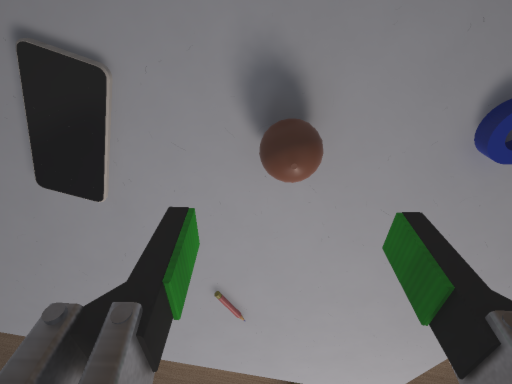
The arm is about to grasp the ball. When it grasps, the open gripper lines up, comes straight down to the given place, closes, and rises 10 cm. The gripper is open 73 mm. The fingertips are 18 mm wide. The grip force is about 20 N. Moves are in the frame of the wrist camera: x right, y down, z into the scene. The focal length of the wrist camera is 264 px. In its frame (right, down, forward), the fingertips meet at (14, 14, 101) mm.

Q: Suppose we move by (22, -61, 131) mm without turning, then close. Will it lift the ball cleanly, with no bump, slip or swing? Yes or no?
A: Yes
